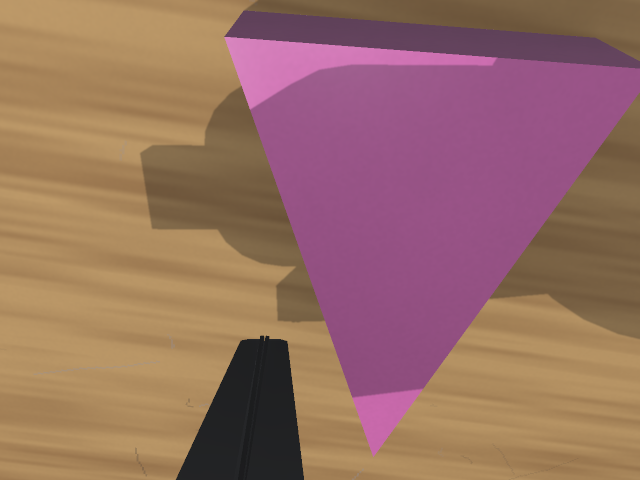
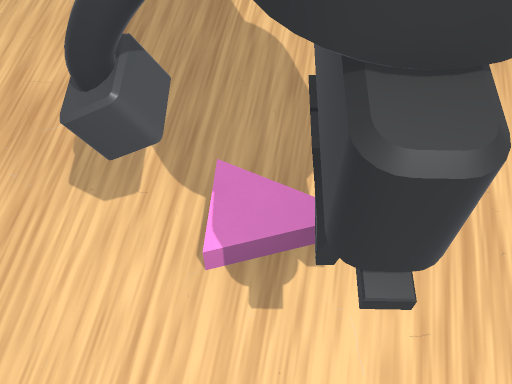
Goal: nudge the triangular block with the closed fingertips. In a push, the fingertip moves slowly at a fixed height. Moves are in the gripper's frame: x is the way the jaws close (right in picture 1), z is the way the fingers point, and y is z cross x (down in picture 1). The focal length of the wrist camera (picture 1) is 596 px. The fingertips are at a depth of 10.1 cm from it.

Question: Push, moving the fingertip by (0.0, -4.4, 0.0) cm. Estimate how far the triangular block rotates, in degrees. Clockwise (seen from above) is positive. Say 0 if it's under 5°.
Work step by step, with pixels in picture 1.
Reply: The push goes from (265, 353) to (251, 93).
In picture 1, it goes mostly up.
The center of mass is at (405, 196). Projected to the push's height, it's at (406, 202).
The push's line passes left of the center of mass.
Pushing up, left of the center of mass, turns it clockwise.
Answer: 8

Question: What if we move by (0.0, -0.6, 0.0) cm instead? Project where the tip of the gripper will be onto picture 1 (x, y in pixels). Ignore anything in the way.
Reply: (264, 326)

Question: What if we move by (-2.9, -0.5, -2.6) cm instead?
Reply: (19, 456)
